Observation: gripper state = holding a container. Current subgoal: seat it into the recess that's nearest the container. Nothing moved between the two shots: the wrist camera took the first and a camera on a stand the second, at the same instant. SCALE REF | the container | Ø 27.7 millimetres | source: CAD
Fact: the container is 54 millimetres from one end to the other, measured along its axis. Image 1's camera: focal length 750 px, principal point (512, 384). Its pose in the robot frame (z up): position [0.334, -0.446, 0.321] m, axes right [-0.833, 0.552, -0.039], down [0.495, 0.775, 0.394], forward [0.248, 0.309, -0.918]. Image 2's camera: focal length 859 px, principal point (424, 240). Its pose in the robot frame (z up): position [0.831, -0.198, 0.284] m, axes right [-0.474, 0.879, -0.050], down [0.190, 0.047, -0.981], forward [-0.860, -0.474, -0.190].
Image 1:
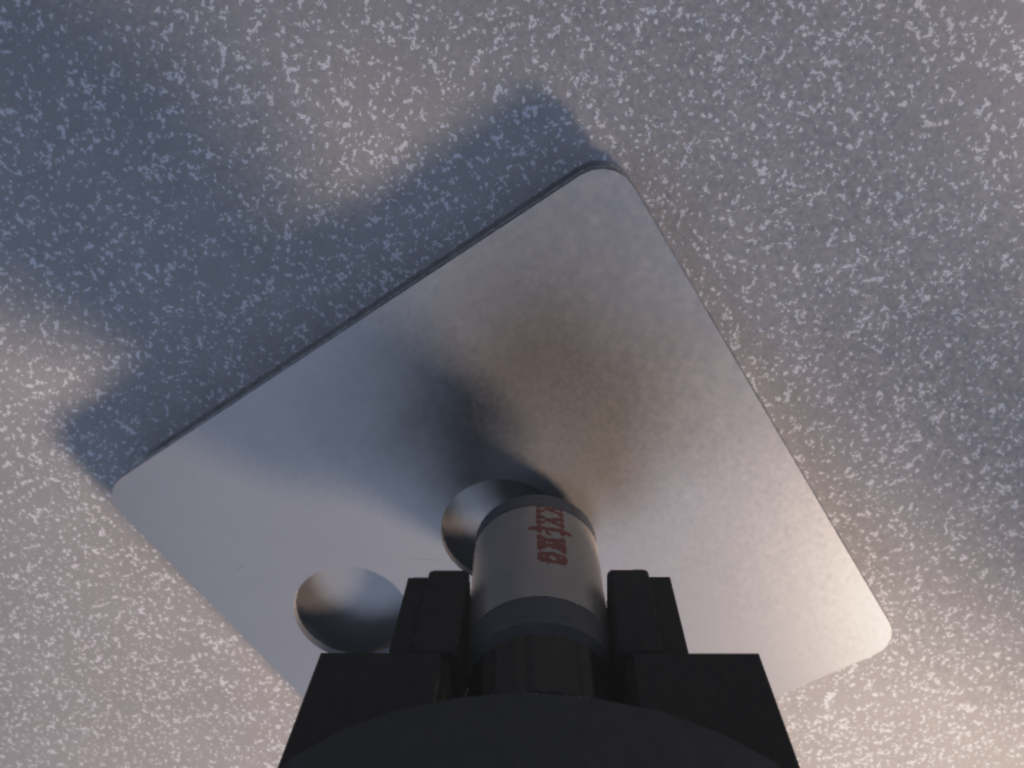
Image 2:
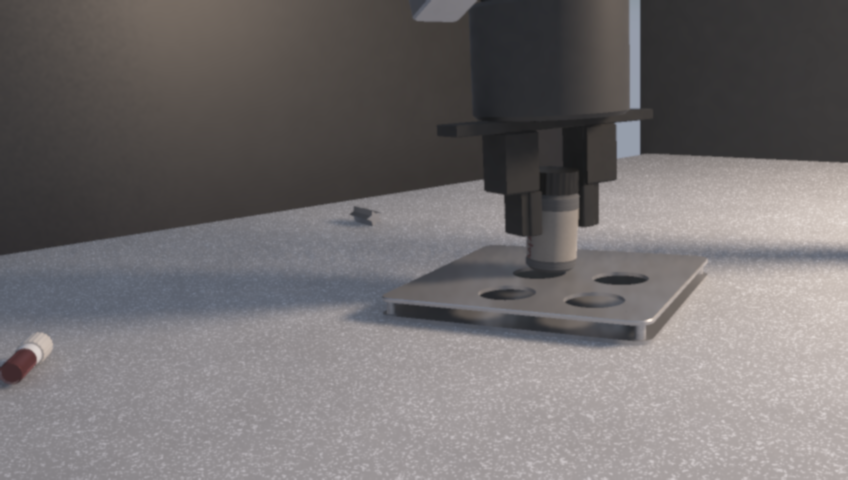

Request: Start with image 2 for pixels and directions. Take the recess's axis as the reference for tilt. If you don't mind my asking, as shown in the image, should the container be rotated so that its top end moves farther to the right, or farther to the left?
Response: Its top end should move 3° farther to the left.

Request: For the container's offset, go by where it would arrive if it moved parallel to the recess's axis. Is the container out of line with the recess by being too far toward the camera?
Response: No

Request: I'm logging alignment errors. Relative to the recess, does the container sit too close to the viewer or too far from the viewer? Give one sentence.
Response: It sits too far from the viewer.

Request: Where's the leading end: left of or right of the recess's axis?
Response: right

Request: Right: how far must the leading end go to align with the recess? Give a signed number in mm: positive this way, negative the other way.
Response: -6.3

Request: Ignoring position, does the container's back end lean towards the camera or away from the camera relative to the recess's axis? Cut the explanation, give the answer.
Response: towards

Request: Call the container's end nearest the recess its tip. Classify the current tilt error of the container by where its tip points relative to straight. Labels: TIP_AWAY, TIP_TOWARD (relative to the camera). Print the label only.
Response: TIP_AWAY
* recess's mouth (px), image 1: (502, 533)
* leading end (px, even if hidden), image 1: (535, 538)
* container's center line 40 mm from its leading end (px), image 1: (539, 676)
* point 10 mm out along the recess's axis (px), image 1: (500, 559)
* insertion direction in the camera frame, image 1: [0.04, -0.39, 0.92]
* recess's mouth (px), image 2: (539, 272)
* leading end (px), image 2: (550, 267)
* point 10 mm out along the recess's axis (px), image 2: (538, 254)
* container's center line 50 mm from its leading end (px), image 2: (554, 177)
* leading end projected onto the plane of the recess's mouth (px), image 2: (550, 270)
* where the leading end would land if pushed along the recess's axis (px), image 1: (535, 533)
